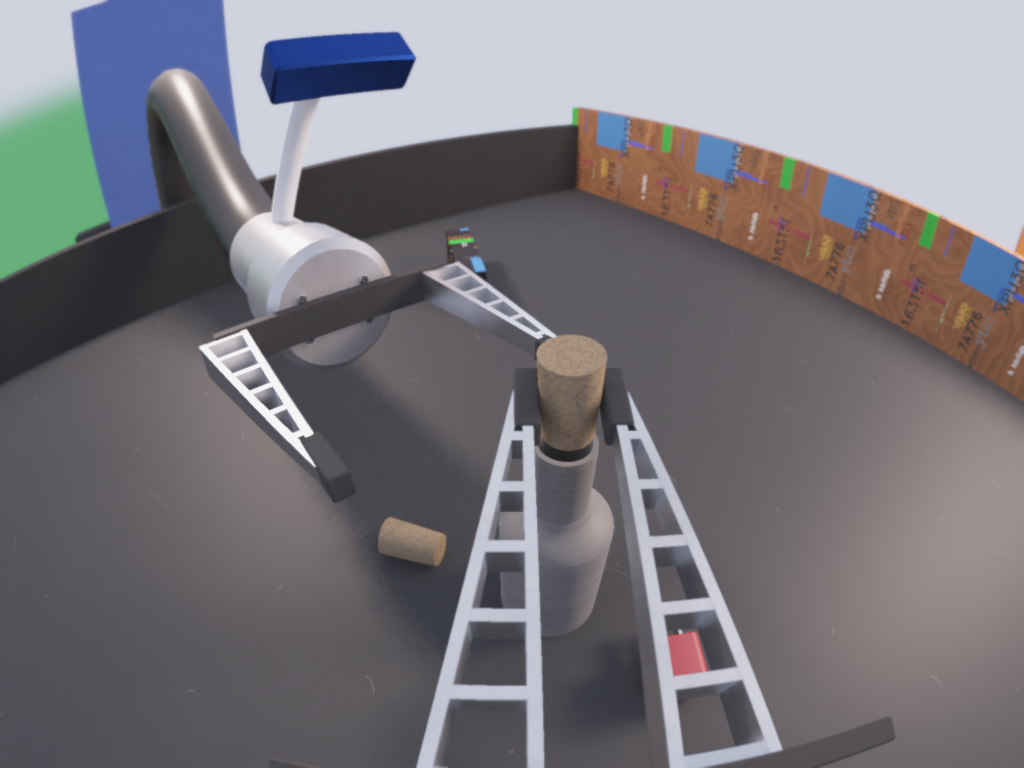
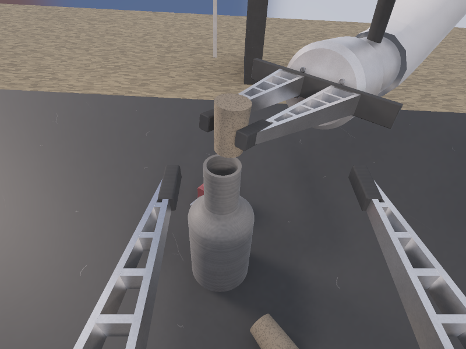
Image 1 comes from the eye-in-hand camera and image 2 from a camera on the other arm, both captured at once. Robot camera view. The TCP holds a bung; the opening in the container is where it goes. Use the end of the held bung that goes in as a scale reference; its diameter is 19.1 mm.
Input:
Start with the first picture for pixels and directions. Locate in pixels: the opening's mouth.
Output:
(565, 441)
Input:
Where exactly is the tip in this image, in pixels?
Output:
(567, 431)
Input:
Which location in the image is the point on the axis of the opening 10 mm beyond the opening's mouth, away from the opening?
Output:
(567, 419)
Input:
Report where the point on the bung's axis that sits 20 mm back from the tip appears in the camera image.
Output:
(570, 383)
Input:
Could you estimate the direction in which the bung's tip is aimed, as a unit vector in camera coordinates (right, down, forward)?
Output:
[0.03, 0.78, 0.63]
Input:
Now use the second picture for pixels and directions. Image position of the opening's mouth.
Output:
(222, 165)
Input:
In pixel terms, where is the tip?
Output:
(228, 149)
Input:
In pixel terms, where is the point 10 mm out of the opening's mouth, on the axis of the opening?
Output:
(222, 151)
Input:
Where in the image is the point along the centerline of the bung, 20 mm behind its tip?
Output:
(231, 119)
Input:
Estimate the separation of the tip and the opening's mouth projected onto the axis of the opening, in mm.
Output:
9.4
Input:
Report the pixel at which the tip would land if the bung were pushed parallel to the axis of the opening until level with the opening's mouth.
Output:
(228, 161)
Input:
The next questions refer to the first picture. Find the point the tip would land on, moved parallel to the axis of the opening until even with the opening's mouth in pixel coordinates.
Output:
(565, 452)
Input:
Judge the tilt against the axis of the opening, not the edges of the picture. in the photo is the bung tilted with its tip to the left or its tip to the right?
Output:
right
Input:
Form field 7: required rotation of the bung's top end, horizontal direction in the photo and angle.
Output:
Right, 1.8°
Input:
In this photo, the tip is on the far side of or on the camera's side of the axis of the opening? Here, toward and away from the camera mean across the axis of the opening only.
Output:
Camera's side
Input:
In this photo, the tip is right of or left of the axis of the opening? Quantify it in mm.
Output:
0.5 mm right
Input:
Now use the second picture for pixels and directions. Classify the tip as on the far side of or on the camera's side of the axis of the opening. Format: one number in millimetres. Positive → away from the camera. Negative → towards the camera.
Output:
+3.7
